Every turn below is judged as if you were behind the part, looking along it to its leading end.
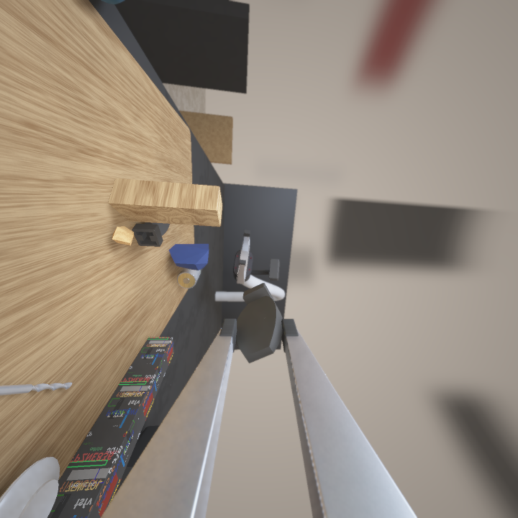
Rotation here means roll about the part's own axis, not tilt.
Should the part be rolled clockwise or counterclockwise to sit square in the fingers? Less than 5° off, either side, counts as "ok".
Clockwise

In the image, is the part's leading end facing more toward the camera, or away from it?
Away

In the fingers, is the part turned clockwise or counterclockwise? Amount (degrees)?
Counterclockwise, 27°
